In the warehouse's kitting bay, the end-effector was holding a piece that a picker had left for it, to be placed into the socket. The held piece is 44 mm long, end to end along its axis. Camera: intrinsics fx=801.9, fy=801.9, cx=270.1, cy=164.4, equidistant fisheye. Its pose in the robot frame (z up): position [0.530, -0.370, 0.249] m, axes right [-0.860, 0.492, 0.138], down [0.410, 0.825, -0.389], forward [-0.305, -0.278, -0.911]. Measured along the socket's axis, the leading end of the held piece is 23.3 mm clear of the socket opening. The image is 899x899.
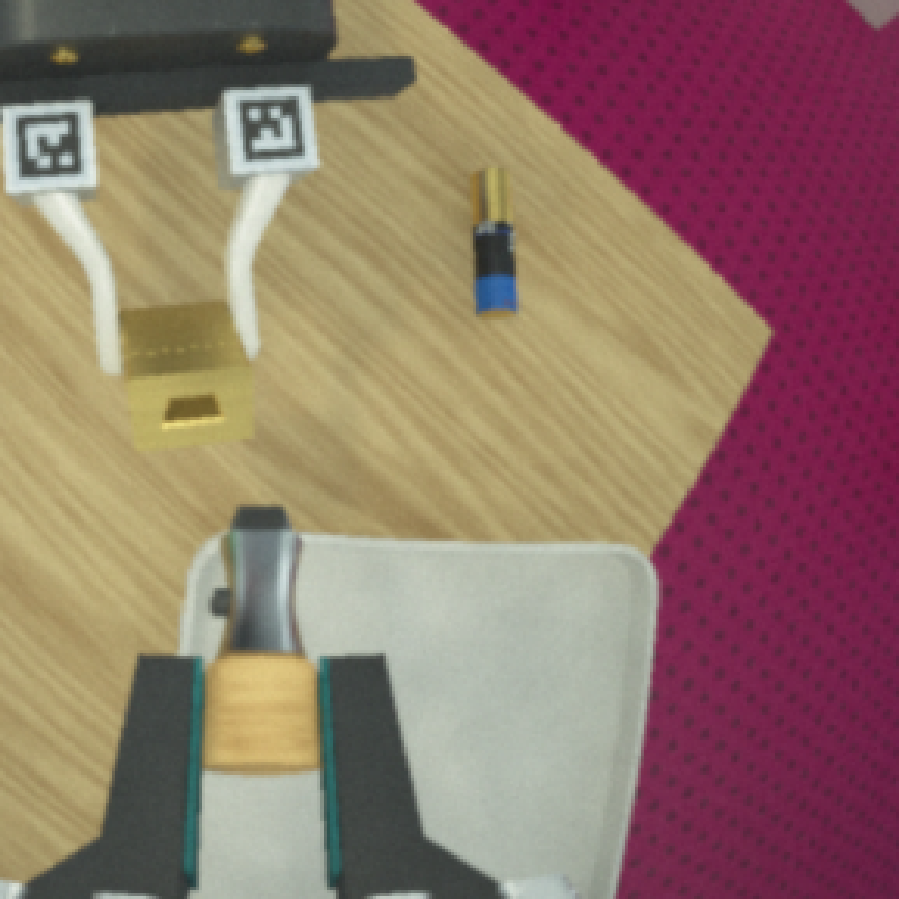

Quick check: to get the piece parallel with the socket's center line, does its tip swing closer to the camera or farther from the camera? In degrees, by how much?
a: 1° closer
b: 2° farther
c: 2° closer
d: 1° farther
b
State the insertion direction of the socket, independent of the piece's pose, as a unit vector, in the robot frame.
[-0.22, -0.65, -0.73]
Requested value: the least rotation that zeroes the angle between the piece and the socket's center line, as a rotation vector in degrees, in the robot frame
[1, -10, 9]
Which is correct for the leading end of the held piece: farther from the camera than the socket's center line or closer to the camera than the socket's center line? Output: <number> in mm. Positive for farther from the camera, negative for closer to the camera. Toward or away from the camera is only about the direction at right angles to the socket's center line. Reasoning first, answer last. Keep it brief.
Tip at [260, 514], socket at [192, 410]
Gap along the axis ≈ 23.3 mm
Pushed straight in, it lands at [233, 427]
Its miss has a component of 27.1 px farther from the camera
Scale that way ≈ 4.25 px/mm
Offset = 27.1 / 4.25 = 6.4 mm
Final answer: 6.4
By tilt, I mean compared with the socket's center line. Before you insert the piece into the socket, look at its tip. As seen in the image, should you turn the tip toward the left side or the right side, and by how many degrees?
The left side, 13 degrees
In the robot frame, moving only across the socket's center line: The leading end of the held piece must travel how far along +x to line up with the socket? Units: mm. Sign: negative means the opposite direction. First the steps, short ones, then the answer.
Move right ≈ -6.2 mm, along [-0.97, 0.23, 0.09]
Move farther from the camera ≈ -6.4 mm, along [0.11, 0.73, -0.68]
x: -6.2 × -0.97 + -6.4 × 0.11 = 5.3 mm
Final answer: 5.3
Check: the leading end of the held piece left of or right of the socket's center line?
Right
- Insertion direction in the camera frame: [-0.23, -0.34, 0.91]
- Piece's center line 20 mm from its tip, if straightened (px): [291, 608]
